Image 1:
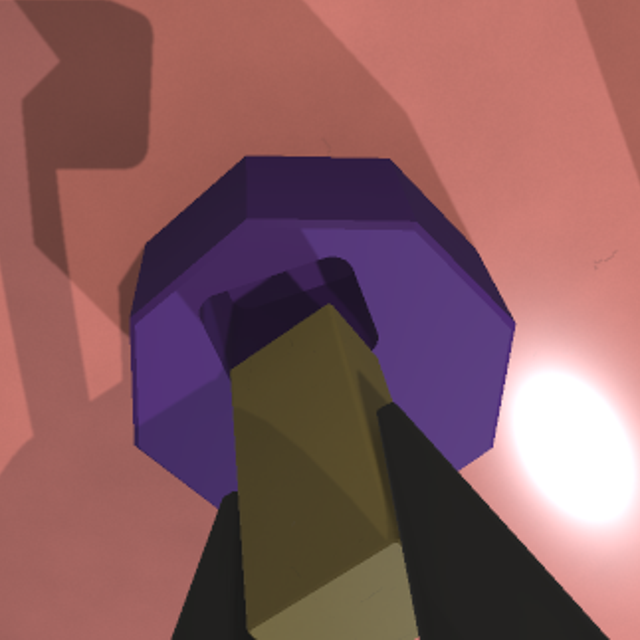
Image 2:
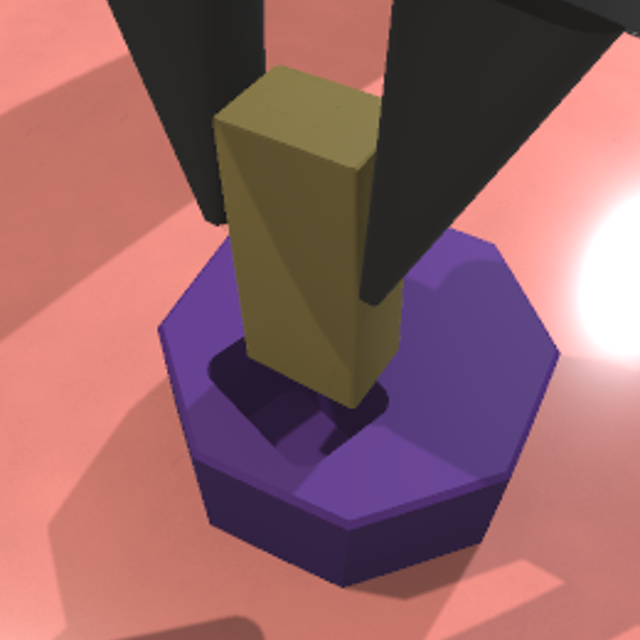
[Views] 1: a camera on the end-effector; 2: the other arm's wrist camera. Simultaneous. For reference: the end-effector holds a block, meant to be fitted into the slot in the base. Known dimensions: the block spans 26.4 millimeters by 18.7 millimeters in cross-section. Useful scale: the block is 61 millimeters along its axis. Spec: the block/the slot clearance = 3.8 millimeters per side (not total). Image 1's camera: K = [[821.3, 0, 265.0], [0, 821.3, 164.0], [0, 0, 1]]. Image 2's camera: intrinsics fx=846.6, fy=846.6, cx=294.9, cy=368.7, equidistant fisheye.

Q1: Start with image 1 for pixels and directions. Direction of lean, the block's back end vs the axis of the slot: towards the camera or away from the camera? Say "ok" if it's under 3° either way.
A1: ok
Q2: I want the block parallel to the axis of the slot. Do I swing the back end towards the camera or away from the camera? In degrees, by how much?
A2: 0.9° away
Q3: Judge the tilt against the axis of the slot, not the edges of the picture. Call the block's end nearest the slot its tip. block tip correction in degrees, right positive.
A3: 3.1
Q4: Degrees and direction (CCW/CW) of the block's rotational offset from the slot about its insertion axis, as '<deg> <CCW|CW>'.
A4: 16.3 CCW
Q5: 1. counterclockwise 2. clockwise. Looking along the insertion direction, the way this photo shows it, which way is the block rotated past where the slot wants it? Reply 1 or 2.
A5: 1
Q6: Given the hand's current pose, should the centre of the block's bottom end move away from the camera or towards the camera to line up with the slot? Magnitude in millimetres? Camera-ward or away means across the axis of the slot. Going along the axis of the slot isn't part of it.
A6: 7.2 mm towards
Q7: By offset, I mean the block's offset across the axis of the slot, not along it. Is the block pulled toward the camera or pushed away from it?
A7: pushed
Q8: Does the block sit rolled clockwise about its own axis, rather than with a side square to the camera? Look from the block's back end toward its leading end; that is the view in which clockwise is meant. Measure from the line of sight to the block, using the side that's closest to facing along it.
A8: no
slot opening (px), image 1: (289, 326)
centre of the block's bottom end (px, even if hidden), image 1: (304, 365)
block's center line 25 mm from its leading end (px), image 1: (321, 447)
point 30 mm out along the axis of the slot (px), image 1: (299, 423)
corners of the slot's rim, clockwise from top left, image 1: (191, 302), (346, 250), (384, 349), (237, 396)
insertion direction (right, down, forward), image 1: [-0.03, -0.40, 0.92]
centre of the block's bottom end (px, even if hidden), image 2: (323, 352)
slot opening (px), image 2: (296, 384)
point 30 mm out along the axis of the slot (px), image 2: (294, 291)
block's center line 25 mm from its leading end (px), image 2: (319, 269)
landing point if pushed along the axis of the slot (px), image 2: (322, 364)
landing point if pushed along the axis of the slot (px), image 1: (302, 352)
